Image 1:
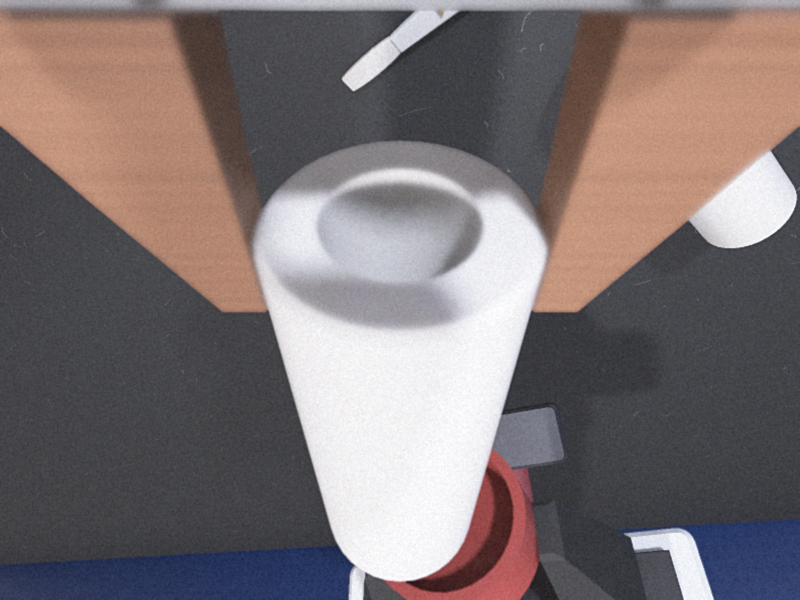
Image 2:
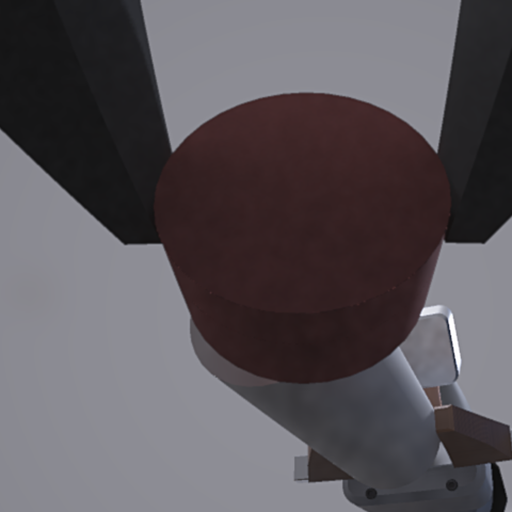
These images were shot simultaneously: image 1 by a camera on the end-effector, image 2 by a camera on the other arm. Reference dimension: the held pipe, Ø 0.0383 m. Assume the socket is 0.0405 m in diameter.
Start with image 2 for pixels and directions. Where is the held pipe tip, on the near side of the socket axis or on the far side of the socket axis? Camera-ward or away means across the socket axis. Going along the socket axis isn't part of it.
Far side
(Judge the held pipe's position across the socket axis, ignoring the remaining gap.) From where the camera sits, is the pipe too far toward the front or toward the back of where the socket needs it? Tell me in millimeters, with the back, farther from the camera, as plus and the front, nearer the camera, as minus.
+1.2 mm
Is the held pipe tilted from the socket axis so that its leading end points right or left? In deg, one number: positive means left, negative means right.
+20
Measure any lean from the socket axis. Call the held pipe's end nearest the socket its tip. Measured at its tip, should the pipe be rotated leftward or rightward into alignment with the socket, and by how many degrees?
Rightward, 20°
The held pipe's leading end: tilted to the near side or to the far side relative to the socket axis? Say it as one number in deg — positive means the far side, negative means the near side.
+3
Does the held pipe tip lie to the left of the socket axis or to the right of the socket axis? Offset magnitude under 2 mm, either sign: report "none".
Left
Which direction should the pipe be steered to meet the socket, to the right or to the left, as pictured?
It should be steered to the right.
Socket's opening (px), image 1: (442, 513)
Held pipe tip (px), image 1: (400, 503)
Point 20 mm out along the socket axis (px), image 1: (419, 488)
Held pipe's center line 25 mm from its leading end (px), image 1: (400, 465)
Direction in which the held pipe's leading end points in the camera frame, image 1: [0.00, 0.64, 0.77]
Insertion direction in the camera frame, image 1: [0.35, 0.60, 0.72]
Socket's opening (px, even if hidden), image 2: (305, 269)
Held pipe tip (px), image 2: (267, 301)
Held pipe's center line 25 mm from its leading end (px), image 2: (311, 350)
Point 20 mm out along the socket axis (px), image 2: (308, 321)
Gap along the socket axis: 11.7 mm
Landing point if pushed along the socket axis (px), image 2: (262, 269)
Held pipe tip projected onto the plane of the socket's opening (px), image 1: (414, 517)
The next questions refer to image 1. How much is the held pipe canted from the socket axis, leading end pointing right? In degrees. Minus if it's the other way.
-20
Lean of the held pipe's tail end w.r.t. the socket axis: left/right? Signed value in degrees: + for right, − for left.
+20
